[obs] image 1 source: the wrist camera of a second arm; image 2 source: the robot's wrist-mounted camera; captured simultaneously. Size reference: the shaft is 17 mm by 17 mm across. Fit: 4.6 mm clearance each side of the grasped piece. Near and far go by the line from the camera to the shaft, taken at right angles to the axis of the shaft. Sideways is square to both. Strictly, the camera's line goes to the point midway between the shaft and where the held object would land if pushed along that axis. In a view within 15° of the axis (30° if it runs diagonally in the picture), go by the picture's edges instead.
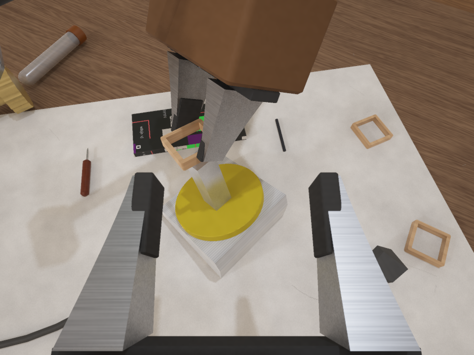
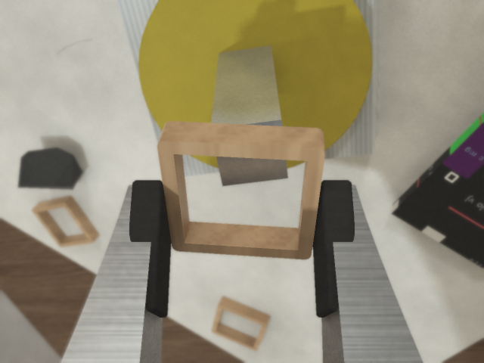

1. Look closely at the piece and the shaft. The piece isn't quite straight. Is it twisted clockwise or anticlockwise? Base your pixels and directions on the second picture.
clockwise

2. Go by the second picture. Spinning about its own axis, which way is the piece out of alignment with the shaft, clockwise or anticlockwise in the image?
It's out clockwise.

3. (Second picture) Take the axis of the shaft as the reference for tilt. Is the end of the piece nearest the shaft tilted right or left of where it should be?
right

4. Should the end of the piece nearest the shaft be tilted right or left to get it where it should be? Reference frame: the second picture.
left

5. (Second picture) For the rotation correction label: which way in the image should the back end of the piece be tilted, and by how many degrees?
Right, 5°

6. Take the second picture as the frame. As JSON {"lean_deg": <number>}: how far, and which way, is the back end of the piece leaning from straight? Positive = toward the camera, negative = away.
{"lean_deg": -6}

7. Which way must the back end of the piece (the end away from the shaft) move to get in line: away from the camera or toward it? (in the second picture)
Toward it

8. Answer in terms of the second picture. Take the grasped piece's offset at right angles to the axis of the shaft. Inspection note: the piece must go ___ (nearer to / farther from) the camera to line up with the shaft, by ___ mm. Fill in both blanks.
Farther from, 0.9 mm

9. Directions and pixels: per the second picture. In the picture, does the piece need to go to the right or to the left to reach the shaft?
It needs to go to the right.

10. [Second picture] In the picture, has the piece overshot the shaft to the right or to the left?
It has overshot to the left.

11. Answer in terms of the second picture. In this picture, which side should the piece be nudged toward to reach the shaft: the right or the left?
It should be nudged toward the right.
